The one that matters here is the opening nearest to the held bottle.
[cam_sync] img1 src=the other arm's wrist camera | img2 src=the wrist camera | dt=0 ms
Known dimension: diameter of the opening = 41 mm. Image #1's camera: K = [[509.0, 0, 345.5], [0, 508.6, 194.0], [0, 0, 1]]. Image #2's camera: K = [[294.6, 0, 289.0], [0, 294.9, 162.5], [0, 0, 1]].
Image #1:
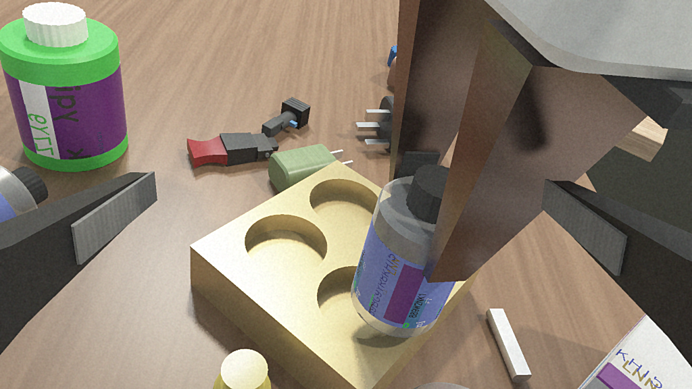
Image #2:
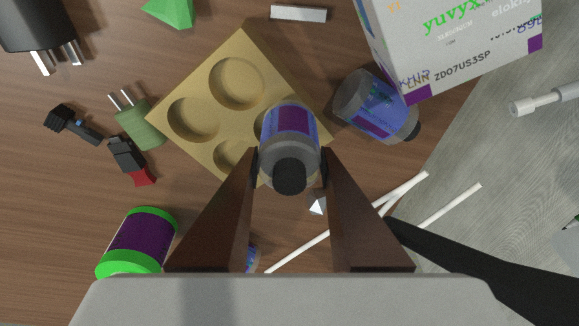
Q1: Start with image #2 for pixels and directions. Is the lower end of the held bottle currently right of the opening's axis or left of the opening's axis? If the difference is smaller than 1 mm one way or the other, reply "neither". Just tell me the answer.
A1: Right
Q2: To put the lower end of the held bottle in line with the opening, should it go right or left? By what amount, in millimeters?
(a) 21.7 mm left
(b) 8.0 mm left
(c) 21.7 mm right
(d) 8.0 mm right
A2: b
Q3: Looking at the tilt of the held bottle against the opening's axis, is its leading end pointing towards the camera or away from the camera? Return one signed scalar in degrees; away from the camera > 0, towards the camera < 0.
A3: 0.0
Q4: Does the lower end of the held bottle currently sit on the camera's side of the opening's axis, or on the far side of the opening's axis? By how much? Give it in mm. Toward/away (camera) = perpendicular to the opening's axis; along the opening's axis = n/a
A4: Camera's side, 11.6 mm
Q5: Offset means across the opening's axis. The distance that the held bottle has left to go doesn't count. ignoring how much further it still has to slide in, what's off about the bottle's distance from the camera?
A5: it's too close
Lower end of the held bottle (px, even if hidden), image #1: (394, 301)
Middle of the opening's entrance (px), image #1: (361, 299)
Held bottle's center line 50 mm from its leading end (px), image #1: (426, 219)
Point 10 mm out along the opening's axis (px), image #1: (365, 286)
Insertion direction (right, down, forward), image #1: [-0.19, 0.75, 0.63]
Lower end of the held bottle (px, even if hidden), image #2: (289, 122)
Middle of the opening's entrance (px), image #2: (279, 129)
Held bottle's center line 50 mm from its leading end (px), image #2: (289, 163)
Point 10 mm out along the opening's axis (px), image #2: (278, 136)
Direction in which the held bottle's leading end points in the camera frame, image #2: [0.00, -0.61, 0.79]
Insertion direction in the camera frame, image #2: [0.00, -0.61, 0.79]
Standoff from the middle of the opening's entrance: 9.0 mm
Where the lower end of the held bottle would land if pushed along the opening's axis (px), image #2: (289, 116)
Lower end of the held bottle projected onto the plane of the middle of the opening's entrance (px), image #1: (389, 313)
